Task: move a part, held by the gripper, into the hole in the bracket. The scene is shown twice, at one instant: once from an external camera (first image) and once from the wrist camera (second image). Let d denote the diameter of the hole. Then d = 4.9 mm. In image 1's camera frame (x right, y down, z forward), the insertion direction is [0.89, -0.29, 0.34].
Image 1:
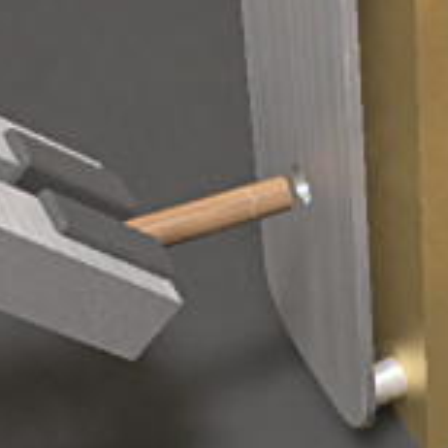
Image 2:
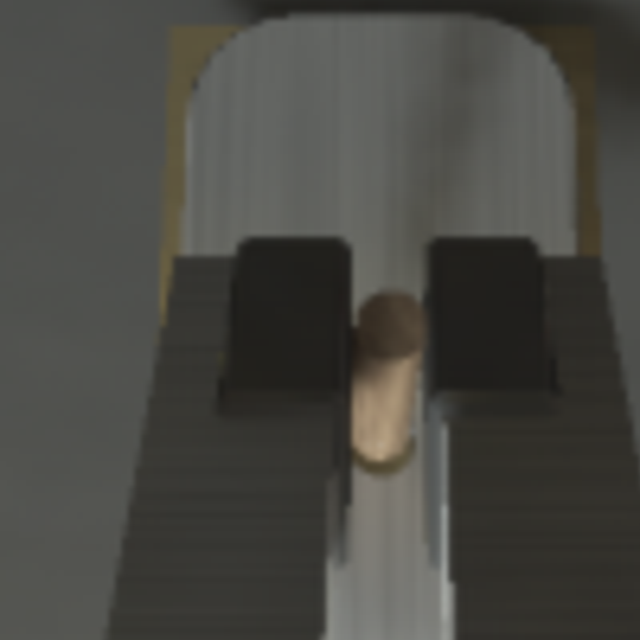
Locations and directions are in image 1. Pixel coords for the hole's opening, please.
(300, 183)
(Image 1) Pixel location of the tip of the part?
(284, 193)
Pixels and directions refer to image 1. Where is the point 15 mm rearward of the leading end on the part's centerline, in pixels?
(169, 227)
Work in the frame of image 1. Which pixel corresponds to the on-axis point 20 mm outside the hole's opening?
(148, 240)
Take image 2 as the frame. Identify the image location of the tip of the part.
(379, 429)
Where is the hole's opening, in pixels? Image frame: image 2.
(381, 444)
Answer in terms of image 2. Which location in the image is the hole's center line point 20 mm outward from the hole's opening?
(380, 361)
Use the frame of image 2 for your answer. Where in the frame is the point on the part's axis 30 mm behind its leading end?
(390, 326)
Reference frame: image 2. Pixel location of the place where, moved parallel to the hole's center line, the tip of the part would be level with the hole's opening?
(379, 437)
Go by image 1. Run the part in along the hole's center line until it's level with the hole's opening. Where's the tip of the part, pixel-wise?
(301, 186)
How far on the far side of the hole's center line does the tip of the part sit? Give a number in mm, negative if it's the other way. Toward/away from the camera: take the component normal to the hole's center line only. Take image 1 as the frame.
0
